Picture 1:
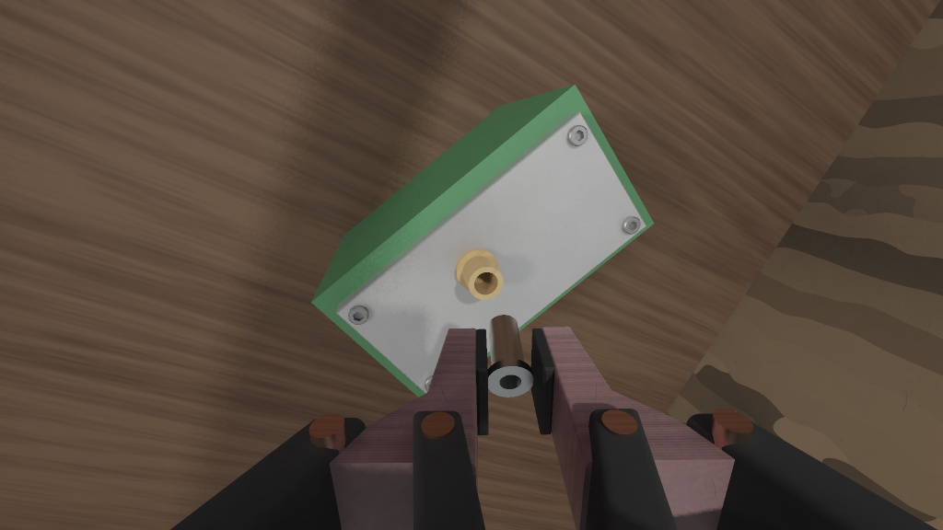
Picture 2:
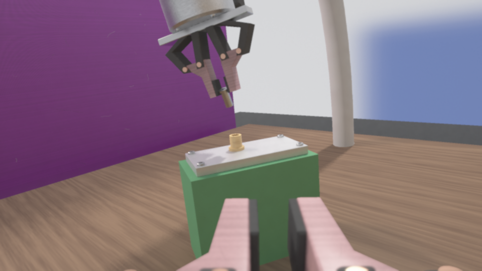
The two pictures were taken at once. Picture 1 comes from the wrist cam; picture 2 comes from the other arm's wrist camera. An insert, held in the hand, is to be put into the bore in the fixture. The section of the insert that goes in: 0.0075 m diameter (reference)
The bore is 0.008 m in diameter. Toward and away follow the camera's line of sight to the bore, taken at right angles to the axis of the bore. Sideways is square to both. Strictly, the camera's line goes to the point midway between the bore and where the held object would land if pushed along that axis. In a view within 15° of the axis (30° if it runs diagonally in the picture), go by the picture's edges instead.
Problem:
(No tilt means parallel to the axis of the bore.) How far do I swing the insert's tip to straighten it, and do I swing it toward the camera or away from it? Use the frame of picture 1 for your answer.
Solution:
8°, away from the camera
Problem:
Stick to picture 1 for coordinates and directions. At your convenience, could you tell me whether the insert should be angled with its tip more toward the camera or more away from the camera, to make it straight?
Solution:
Away
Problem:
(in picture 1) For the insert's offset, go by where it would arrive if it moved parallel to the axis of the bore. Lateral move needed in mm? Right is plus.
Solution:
2.2 mm
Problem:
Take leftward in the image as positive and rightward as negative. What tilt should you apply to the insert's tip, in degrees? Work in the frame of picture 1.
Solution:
16°
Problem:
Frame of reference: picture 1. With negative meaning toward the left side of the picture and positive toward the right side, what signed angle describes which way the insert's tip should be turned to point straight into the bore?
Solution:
-16°
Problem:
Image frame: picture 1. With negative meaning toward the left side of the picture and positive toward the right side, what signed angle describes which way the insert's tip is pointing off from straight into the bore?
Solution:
+16°
